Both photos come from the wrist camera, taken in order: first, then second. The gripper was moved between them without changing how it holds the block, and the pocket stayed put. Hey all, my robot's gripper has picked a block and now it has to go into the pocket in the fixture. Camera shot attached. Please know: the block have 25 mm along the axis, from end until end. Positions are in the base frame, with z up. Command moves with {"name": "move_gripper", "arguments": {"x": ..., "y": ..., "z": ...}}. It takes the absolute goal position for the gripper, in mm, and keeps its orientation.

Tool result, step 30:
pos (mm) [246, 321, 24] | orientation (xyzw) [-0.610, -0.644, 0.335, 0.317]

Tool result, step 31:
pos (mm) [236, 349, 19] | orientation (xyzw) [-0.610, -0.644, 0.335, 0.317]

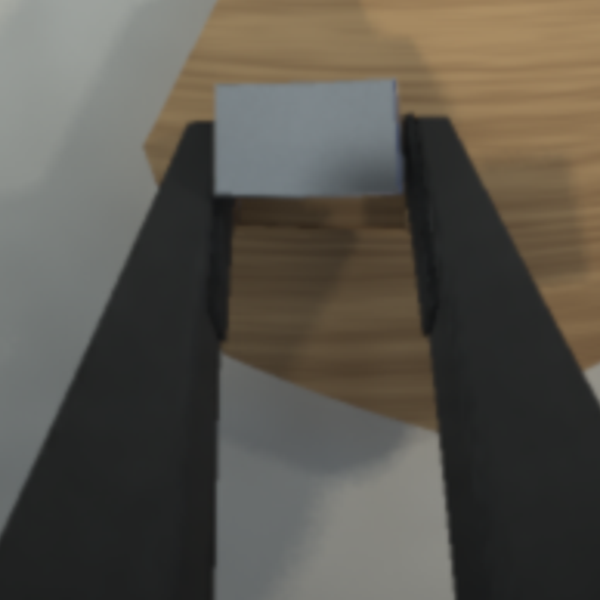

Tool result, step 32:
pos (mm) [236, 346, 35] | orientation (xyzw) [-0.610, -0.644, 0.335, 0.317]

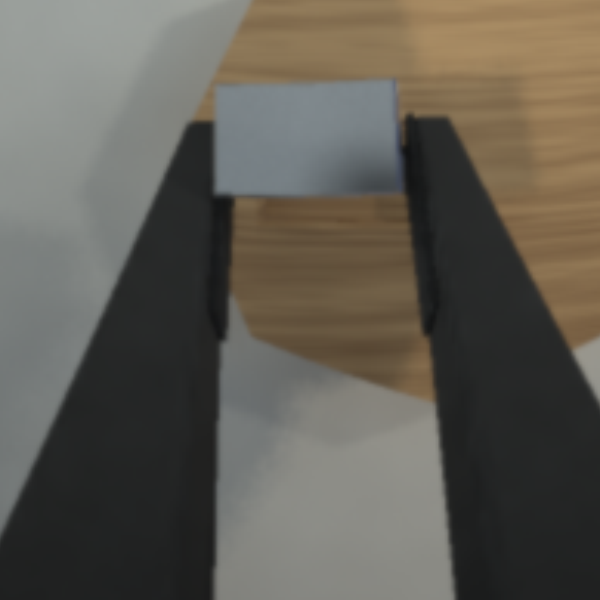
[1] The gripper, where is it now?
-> [236, 346, 35]
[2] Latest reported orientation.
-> [-0.610, -0.644, 0.335, 0.317]
